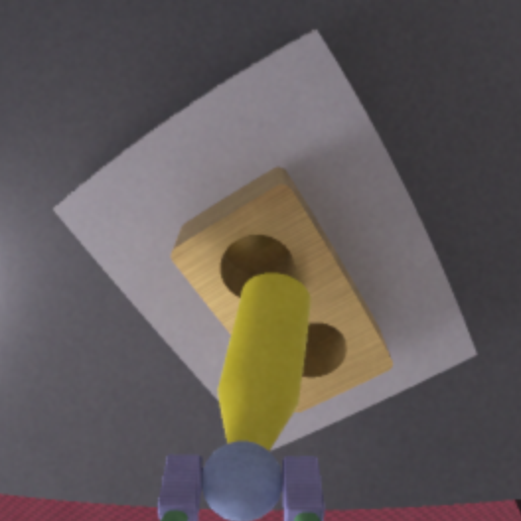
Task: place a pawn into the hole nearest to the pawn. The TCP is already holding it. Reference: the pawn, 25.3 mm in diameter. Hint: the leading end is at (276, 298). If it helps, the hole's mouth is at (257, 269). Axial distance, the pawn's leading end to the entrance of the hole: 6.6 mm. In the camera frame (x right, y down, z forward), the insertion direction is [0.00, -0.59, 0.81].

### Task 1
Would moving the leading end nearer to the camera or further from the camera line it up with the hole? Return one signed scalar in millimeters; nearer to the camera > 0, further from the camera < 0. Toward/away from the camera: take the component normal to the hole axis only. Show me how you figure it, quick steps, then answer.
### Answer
Leading end at (276, 298), hole at (257, 269)
Gap along the axis ≈ 6.6 mm
Pushed straight in, it lands at (275, 289)
Its miss has a component of 21.4 px further from the camera
Scale that way ≈ 2.41 px/mm
Offset = 21.4 / 2.41 = 8.9 mm
Final answer: 8.9

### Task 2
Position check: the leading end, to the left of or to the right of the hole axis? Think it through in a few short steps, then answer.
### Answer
Leading end at (276, 298), hole at (257, 269)
Gap along the axis ≈ 6.6 mm
Pushed straight in, it lands at (275, 289)
Its miss has a component of 17.3 px to the right
Scale that way ≈ 2.71 px/mm
Offset = 17.3 / 2.71 = 6.4 mm
Final answer: right

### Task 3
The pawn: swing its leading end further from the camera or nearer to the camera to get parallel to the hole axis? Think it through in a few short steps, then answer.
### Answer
If it were straight, the pawn would be seen about 29° from end-on
It's seen about 45° from end-on
Its rear end leans 45 - 29 = 16° further from the camera, so its leading end points nearer to the camera
Final answer: further

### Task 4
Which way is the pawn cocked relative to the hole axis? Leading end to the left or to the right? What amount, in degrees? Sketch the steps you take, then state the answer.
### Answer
Leading end at (276, 298)
50 mm back along its center line: (254, 416)
If it were straight, that would be at (283, 385)
The difference has a component of 30.4 px to the left
At about 3.47 px/mm, that's 30.4 / 3.47 = 8.8 mm
Its rear end leans asin(8.8 / 50) = 10° that way, so its leading end points to the right
Final answer: 10 degrees right
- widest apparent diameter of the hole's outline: 75 px
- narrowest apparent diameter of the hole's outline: 67 px
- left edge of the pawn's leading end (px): (243, 295)
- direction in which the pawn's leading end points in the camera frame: [0.16, -0.79, 0.60]
